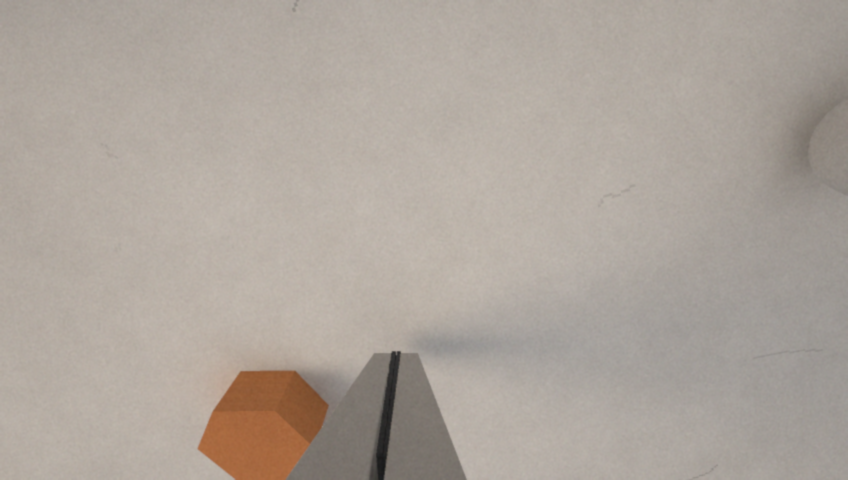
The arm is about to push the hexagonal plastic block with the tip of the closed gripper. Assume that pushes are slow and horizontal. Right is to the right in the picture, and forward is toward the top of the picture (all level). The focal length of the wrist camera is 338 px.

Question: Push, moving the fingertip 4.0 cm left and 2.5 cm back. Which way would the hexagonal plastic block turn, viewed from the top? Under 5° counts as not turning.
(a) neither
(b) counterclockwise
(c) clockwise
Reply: a

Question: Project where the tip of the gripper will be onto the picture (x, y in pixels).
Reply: (278, 420)

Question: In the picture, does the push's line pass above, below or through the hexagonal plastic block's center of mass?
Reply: Through it
